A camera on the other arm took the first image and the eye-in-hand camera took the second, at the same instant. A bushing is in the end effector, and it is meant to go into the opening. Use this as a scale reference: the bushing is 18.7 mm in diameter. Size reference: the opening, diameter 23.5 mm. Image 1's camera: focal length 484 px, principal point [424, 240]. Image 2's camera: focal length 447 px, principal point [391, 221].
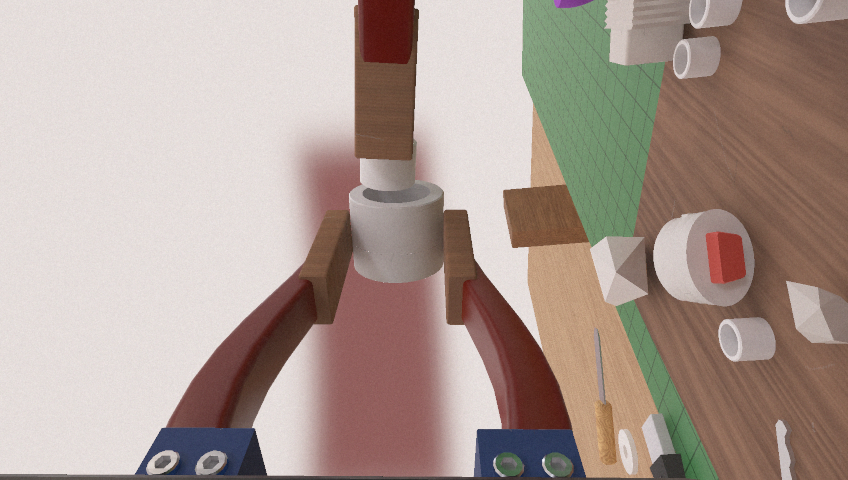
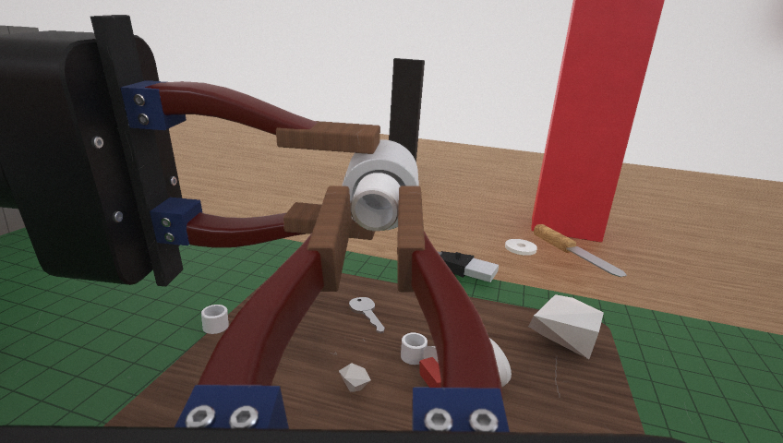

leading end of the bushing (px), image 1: [387, 180]
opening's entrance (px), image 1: [396, 191]
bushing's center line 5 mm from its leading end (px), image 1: [387, 166]
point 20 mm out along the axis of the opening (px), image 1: [394, 133]
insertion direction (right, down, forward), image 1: [0.01, 0.92, 0.40]
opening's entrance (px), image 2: [380, 196]
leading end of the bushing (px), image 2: [379, 193]
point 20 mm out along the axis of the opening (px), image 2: [377, 217]
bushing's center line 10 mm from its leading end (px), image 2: [375, 205]
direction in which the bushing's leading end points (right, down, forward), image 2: [0.12, -0.50, 0.86]
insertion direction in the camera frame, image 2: [0.03, -0.45, 0.89]
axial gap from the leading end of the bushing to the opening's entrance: 4 mm
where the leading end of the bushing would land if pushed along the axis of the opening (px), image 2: [379, 190]
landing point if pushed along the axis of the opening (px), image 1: [388, 192]
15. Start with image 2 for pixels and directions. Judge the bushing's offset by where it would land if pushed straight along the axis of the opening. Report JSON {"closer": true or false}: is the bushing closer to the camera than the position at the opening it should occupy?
{"closer": true}
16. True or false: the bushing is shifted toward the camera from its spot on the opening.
True
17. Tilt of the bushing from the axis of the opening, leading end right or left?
right
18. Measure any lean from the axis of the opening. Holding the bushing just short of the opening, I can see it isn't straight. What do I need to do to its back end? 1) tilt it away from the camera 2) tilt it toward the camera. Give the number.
2
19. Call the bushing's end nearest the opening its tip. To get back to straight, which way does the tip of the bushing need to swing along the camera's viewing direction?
Away from the camera
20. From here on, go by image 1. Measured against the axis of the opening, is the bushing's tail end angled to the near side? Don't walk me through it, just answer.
yes
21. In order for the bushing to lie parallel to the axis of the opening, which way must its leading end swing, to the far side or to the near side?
near side
